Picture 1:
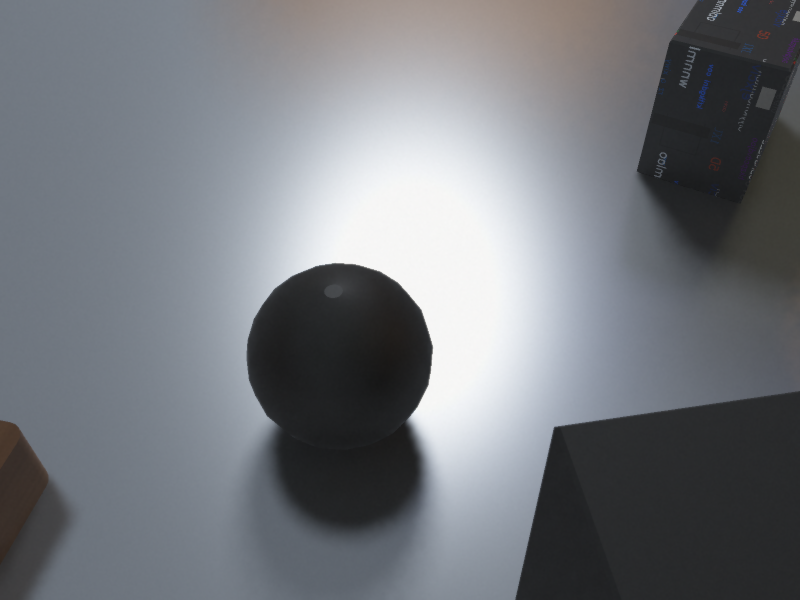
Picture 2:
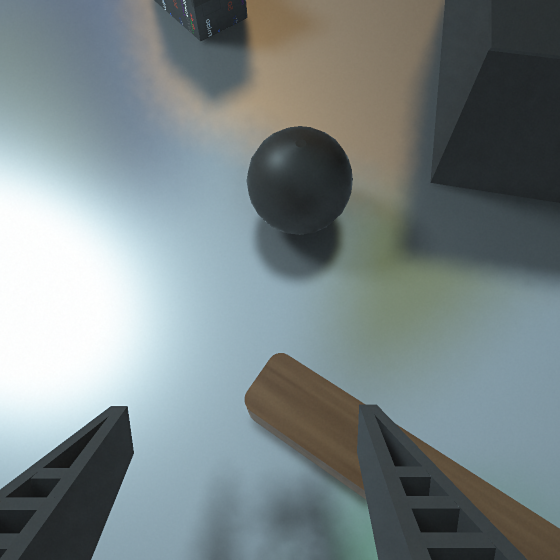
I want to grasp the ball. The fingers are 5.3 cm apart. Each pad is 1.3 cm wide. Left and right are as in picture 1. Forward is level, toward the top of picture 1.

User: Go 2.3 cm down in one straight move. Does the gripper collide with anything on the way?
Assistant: No
